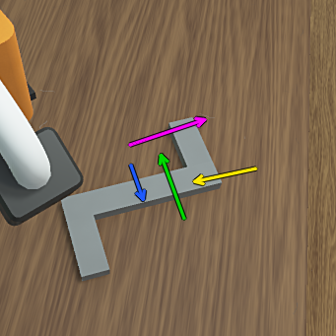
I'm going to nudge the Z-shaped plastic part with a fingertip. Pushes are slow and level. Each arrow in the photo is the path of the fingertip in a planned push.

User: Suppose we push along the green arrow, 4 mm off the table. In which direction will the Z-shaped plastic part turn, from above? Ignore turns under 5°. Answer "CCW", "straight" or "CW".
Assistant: CCW
